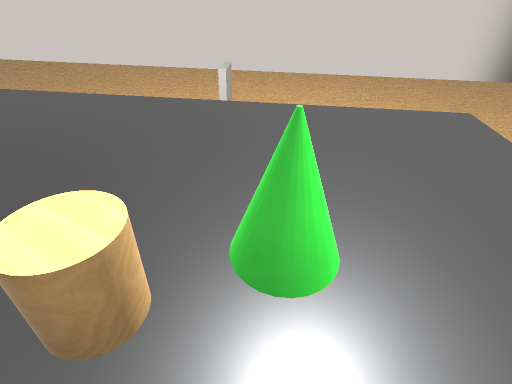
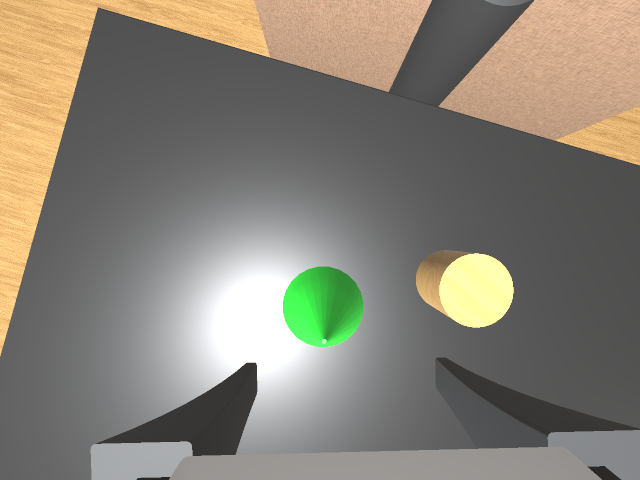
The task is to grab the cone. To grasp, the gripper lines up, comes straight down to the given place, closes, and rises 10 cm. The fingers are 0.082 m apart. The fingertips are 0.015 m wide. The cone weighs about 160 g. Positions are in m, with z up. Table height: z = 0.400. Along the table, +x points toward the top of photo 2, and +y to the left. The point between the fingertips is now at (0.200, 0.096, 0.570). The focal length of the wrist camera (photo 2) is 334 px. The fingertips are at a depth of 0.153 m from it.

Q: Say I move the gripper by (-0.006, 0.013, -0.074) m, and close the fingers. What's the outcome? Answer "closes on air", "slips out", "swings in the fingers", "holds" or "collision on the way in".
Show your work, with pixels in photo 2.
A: Open fingertips: (259, 340) and (379, 337)
Their height above the table: 0.096 m
Way in: clear.
The fingers overlap it by 0.010 m from their tips.
Width at the pads: 0.010 m
Once gripped, the pads press on it about 20° from head-on.
Weight: about 160 g
Center of mass: (323, 313), 0.000 m horizontally from the middle of where it's gripped
The pads can hold that.
Answer: holds

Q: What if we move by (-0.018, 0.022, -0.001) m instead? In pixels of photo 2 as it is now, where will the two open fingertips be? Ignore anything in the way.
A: (210, 415) and (387, 410)

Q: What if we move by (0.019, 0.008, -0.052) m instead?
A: (260, 311) and (394, 307)

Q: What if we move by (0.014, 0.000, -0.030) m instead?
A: (267, 327) and (416, 324)

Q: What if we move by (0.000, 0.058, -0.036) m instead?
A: (167, 350) and (311, 346)

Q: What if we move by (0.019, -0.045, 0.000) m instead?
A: (355, 337) and (534, 332)

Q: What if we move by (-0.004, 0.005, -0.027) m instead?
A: (257, 363) and (409, 360)
